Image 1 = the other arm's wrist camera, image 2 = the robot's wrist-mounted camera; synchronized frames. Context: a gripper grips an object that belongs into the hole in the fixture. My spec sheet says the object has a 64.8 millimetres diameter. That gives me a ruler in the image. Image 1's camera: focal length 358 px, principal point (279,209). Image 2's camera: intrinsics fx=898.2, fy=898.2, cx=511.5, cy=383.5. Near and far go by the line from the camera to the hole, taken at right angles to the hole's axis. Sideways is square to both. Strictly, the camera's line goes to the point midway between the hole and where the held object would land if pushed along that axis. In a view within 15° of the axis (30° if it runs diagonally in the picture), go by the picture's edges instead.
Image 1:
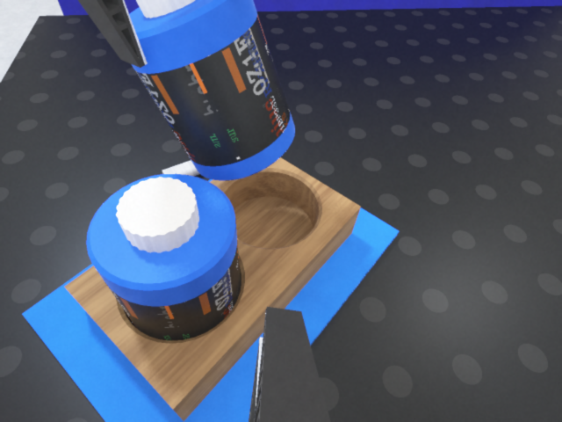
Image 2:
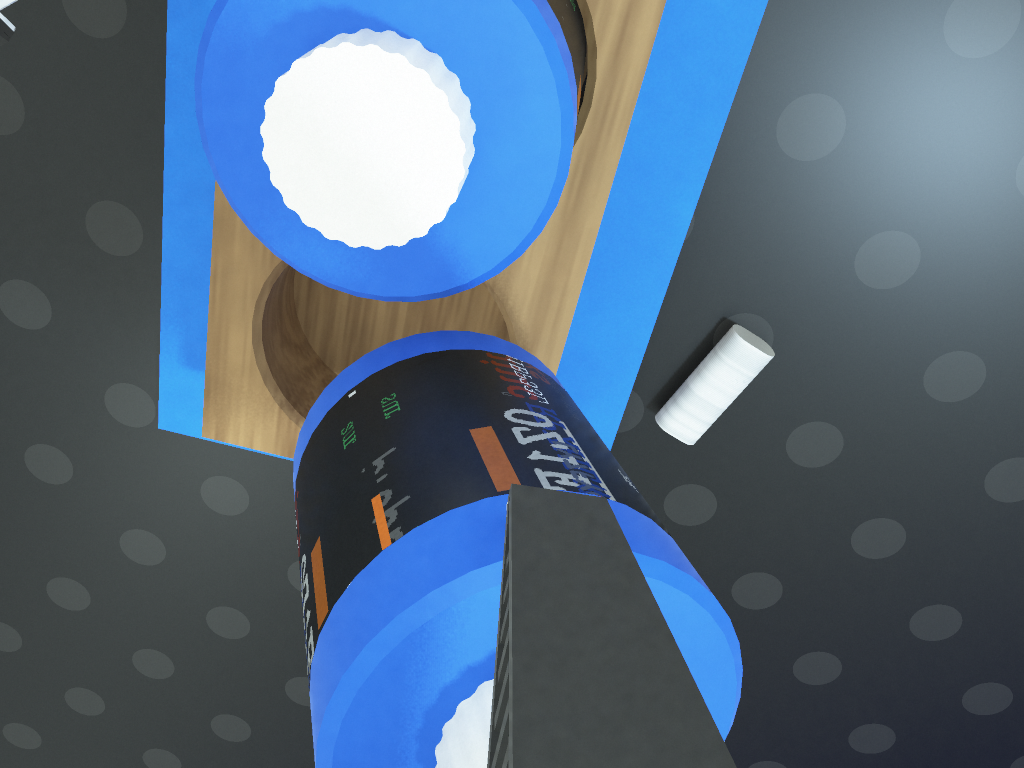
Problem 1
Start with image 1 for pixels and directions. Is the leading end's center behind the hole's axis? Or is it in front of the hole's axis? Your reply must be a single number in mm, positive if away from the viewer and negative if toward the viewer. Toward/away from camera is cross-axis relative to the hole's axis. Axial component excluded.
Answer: +14.7
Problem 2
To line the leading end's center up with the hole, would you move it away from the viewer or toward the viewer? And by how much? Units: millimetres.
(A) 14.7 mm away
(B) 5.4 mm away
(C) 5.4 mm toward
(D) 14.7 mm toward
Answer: D
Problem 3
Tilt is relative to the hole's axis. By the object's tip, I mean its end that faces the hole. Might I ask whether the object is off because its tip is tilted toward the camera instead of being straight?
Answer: Yes
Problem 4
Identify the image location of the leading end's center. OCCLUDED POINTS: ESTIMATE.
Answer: (244,145)
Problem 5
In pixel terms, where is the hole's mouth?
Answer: (269,204)
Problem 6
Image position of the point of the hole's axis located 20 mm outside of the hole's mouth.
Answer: (270,184)
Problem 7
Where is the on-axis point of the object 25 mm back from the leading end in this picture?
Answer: (228,110)
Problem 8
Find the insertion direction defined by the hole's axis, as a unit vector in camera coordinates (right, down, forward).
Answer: [-0.05, 0.63, 0.77]
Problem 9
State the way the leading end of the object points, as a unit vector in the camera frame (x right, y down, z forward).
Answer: [0.30, 0.66, 0.68]
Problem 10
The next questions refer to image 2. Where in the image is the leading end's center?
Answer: (440,460)
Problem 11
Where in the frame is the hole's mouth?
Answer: (384,355)
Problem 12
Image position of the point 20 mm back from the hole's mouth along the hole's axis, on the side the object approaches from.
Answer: (366,395)
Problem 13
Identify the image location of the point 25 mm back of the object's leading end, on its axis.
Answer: (462,521)
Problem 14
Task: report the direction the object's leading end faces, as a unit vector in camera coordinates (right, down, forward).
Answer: [-0.25, -0.42, 0.87]
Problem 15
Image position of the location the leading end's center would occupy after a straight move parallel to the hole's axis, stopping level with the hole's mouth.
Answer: (464,376)
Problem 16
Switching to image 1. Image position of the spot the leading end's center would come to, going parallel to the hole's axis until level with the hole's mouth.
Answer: (246,188)
